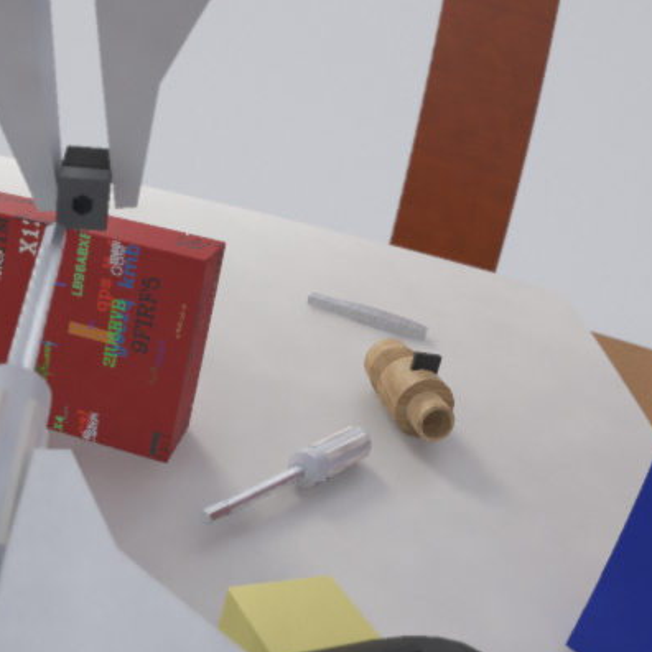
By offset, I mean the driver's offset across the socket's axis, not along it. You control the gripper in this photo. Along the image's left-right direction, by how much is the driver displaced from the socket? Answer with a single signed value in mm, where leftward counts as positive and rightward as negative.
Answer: +4.6 mm
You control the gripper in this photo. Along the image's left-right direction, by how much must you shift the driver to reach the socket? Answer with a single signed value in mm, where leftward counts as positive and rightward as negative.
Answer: -4.6 mm
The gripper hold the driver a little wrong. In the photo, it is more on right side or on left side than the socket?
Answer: Left side
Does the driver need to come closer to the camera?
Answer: Yes.
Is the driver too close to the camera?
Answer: No.
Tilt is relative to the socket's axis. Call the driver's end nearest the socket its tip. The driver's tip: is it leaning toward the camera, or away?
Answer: toward
